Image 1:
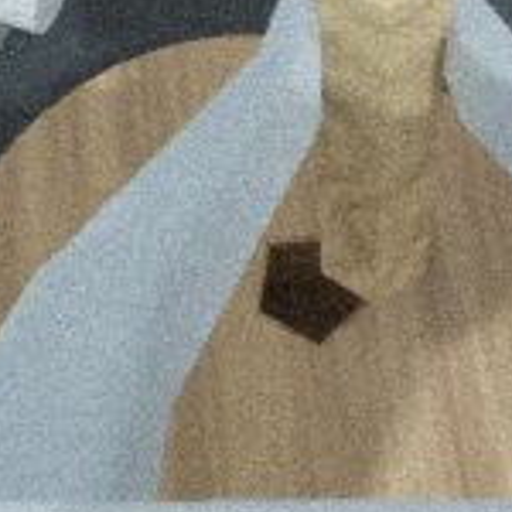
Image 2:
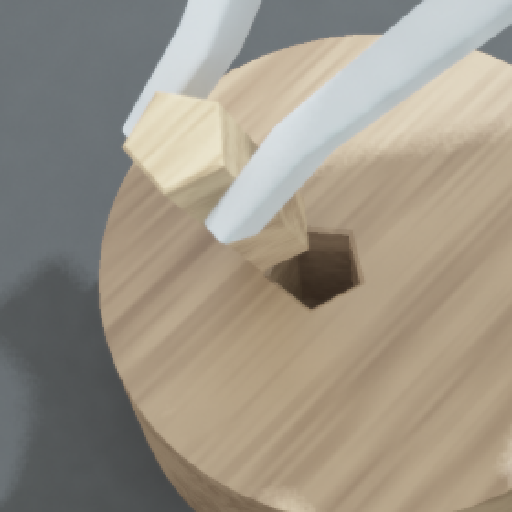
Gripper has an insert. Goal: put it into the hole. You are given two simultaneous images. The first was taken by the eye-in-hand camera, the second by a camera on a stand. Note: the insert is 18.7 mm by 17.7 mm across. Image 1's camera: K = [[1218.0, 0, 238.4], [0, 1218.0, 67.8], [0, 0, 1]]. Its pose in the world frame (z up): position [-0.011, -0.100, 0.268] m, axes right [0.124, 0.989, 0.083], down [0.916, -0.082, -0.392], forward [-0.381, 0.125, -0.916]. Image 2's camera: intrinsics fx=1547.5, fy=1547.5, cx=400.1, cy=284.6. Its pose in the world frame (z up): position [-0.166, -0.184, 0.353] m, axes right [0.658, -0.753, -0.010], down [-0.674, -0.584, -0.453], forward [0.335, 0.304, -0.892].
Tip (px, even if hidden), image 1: x=371, y=258
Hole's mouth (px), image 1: x=311, y=285
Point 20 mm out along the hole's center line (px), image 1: x=327, y=259
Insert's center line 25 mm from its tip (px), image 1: x=375, y=180
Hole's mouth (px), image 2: x=316, y=264
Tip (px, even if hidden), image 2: x=272, y=229
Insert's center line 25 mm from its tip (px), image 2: x=246, y=205
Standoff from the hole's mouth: 7.1 mm
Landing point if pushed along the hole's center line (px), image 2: x=274, y=244
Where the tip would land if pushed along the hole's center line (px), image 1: x=364, y=268
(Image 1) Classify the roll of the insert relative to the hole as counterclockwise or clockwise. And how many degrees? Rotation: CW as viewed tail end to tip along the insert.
8.4° clockwise
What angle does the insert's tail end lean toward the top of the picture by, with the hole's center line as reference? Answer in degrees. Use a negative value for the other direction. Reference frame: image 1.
16.8
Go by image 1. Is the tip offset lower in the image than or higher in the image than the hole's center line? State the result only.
Higher
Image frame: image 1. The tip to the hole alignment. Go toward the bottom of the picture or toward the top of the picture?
Down
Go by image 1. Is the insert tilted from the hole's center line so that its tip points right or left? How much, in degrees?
8.1° right
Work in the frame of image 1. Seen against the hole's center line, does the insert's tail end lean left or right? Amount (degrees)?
8.1° left
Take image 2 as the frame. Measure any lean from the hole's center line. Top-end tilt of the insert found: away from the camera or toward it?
The top end is tilted 16.1° toward the camera.
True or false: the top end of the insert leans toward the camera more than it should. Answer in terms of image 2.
True
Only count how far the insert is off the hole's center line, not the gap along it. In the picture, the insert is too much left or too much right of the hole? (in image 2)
Too much left
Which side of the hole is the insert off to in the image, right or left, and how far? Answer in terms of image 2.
Left, 8.5 mm
